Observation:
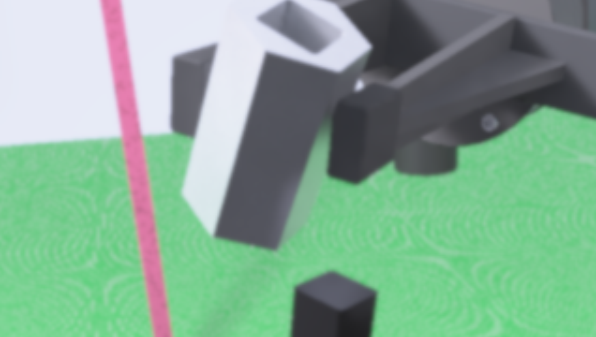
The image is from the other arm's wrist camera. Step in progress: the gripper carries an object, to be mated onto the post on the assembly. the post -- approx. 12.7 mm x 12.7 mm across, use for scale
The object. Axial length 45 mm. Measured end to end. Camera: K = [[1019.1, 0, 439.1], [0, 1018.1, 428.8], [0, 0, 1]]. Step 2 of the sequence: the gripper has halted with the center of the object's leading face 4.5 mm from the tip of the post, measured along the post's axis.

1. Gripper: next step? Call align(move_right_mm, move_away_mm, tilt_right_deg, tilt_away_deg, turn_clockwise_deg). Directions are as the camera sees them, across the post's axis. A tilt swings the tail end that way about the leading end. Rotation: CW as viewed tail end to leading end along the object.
align(19.9, -24.7, -12, 16, 14)
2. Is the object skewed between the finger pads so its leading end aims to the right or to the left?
Left
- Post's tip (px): [336, 289]
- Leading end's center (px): [245, 209]
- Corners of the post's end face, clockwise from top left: [291, 286], [331, 269], [380, 291], [341, 310]
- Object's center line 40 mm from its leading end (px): [294, 48]
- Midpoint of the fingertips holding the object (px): [264, 120]
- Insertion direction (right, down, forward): [-0.15, 0.82, 0.55]
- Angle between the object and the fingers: 100°
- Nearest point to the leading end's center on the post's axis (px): [338, 268]
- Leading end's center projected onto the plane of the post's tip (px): [244, 228]
